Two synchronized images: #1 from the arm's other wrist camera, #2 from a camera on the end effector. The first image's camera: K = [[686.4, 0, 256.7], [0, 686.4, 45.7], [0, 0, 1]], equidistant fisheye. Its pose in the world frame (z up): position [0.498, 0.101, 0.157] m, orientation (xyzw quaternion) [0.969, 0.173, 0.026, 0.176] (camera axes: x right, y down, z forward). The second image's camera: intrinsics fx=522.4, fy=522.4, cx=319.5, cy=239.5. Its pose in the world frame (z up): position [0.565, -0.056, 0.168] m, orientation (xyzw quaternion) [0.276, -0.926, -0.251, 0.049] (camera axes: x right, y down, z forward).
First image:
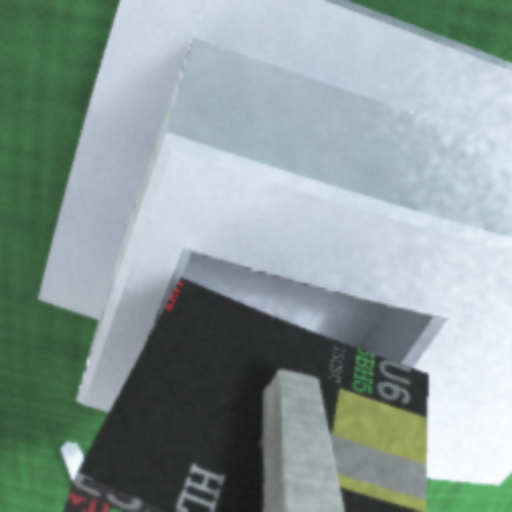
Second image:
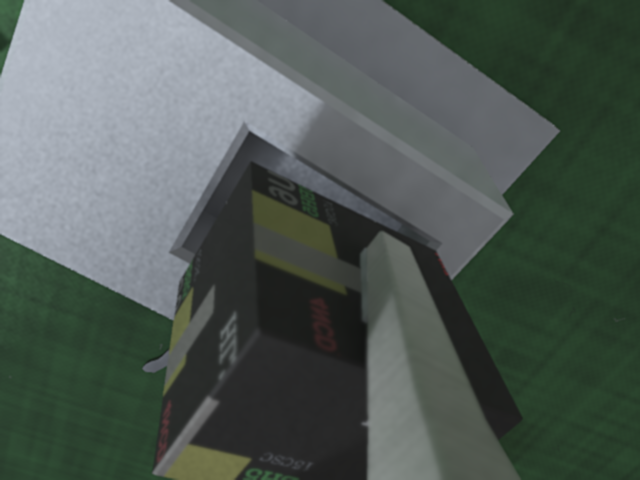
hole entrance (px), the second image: (302, 248)
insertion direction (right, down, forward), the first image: [0.01, -0.35, 0.94]
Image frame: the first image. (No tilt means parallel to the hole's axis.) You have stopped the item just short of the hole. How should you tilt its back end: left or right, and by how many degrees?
Right, 11°
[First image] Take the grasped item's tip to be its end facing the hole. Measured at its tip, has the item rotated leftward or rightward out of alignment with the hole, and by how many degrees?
Rightward, 11°
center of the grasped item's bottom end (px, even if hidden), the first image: (273, 385)
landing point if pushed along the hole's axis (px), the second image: (311, 248)
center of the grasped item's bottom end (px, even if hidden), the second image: (309, 264)
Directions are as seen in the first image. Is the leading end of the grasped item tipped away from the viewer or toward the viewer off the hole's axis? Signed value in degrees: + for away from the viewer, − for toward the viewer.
4
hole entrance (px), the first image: (283, 356)
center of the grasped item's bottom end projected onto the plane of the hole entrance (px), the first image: (273, 358)
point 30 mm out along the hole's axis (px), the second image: (291, 324)
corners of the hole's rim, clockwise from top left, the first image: (190, 258), (435, 323), (358, 429), (140, 378)
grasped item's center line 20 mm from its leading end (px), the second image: (320, 324)
